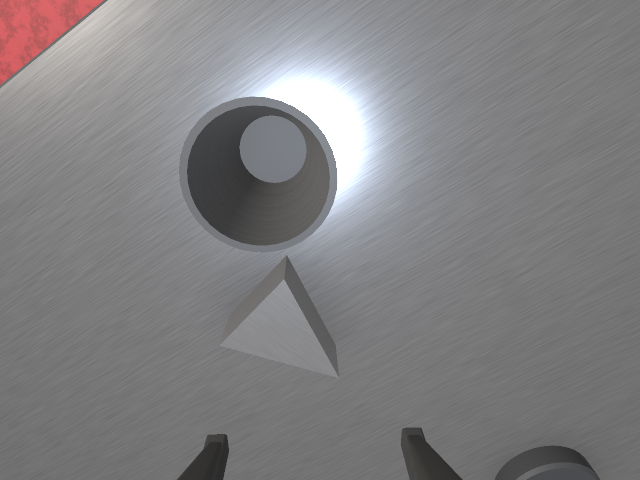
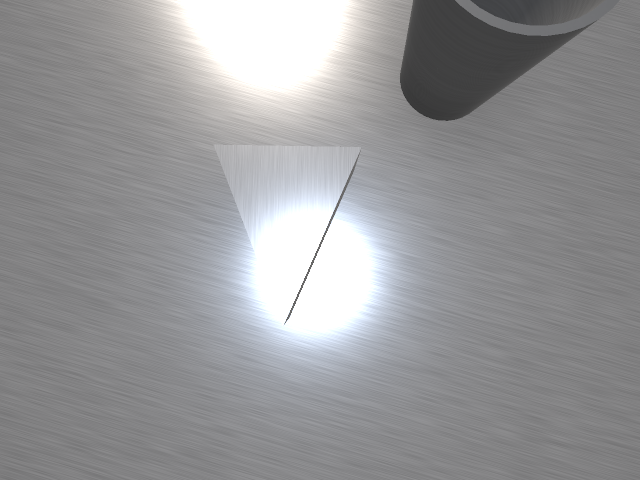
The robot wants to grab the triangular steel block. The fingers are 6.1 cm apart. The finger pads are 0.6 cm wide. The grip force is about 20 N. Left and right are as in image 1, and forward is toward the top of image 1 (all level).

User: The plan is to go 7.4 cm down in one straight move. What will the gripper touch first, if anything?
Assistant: Nothing
